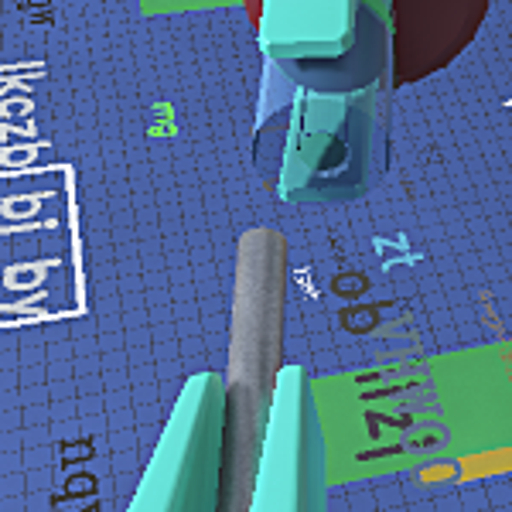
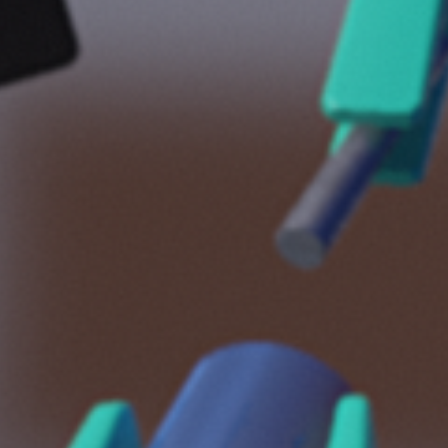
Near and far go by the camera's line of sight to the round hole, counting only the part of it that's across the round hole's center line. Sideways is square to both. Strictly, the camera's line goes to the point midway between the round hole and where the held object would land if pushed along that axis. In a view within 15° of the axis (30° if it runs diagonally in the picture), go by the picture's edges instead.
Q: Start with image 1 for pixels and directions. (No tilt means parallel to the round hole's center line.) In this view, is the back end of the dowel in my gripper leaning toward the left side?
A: No
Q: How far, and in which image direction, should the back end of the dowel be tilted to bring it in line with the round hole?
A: 2° to the left
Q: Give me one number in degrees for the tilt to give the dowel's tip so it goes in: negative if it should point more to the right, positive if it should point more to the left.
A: -2°
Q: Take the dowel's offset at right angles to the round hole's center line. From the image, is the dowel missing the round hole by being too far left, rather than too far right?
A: Yes
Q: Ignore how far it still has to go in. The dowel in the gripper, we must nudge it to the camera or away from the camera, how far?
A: Away from the camera, 3 mm.
